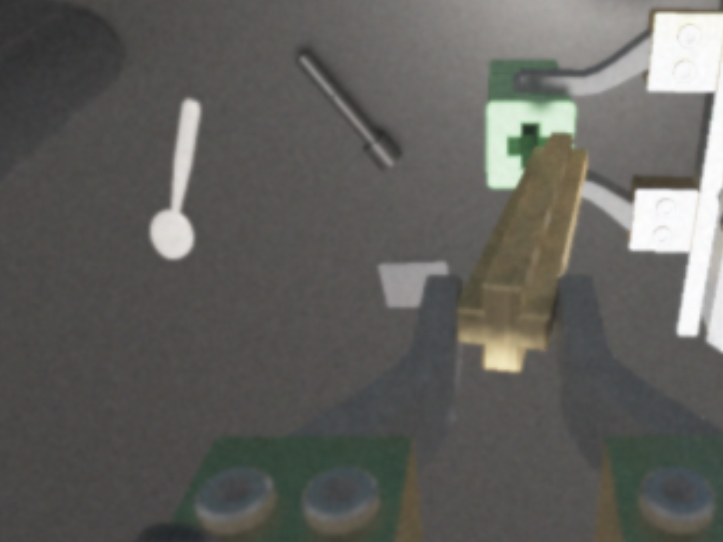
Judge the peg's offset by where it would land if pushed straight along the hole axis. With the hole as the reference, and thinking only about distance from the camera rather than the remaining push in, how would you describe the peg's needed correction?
Further from the camera
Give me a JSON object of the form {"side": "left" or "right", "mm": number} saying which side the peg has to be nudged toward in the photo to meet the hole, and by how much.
{"side": "left", "mm": 6}
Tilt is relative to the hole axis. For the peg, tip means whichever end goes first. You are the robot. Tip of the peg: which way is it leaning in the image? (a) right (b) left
a
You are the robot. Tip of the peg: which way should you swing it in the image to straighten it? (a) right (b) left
b
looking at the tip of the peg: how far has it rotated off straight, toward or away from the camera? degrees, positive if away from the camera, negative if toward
+4.5°
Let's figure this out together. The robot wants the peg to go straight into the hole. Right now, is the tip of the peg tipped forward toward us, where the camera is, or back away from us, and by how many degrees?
Back away from us, 4.5 degrees.
